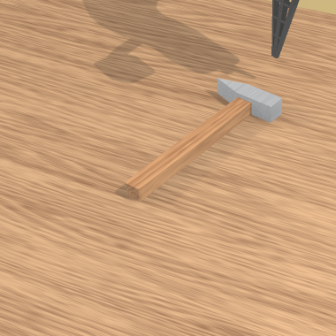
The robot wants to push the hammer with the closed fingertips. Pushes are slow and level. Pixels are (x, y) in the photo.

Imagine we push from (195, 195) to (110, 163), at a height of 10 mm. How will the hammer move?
It slides, and turns clockwise by about 20° (seen from above).
